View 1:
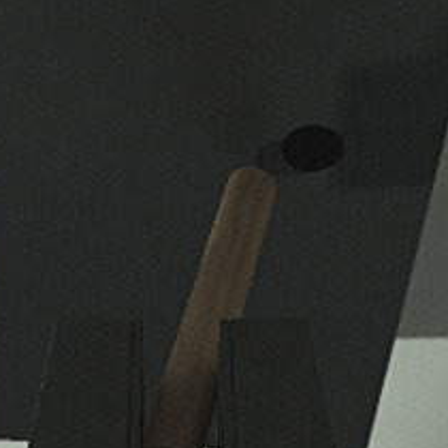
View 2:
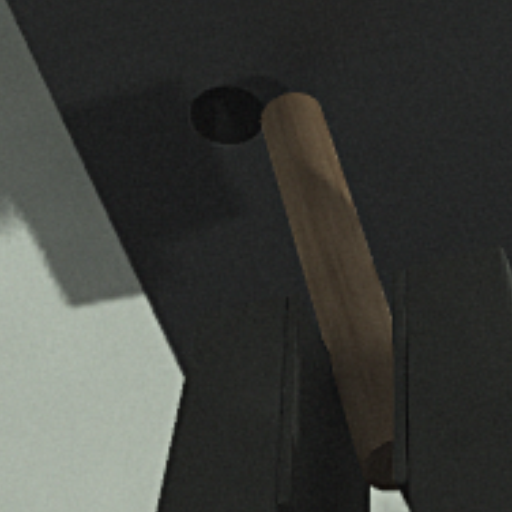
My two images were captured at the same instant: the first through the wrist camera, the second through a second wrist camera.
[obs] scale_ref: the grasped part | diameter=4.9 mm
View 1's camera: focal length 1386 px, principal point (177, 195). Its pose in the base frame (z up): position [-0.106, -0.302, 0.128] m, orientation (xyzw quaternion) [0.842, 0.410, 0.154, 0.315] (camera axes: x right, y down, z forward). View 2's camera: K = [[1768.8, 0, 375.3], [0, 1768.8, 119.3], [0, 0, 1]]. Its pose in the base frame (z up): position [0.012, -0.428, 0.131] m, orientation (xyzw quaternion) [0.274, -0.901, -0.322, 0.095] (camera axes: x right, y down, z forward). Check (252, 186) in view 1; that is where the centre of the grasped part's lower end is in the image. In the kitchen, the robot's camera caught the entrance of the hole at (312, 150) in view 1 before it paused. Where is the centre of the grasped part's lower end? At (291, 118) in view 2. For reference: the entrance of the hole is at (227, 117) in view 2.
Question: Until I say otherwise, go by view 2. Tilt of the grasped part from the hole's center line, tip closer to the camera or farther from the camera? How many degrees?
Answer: 4° farther
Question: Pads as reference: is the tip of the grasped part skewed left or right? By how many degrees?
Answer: 13° left
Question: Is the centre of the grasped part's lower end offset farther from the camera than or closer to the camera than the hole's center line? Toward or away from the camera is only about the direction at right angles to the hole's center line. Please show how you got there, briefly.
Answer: View 2: tip at (291, 118), hole at (227, 117)
View 1: tip at (252, 186), hole at (312, 150)
Let g be the gap along the axis, d the offset away from view 2's camera, and s the offset to the right in view 2
s ≈ 5.1 mm
In view 2 it looks -0.5 mm out along the axis: 0.64 g + 0.77 d - 0.02 s = -0.5
In view 1 it looks 2.9 mm out along the axis: 0.64 g - 0.64 d - 0.42 s = 2.9
Solving: g = 4.0 mm, d = -3.9 mm
Answer: closer
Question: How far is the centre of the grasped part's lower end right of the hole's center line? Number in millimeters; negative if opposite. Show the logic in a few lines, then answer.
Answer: Tip at (291, 118), hole at (227, 117)
Gap along the axis ≈ 4.0 mm
Pushed straight in, it lands at (293, 86)
Its miss has a component of 63.1 px right
Scale that way ≈ 12.44 px/mm
Offset = 63.1 / 12.44 = 5.1 mm
Answer: +5.1
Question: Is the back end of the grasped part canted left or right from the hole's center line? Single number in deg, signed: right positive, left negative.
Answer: +13
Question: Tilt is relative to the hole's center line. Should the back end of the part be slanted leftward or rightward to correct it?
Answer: It should be slanted leftward.
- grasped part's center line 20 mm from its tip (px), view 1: (210, 324)
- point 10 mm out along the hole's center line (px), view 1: (320, 216)
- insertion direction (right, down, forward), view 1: [0.00, -0.66, 0.75]
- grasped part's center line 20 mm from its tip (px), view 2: (344, 287)
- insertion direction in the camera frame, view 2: [0.01, -0.63, 0.77]
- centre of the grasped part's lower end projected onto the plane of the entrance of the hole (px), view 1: (250, 160)
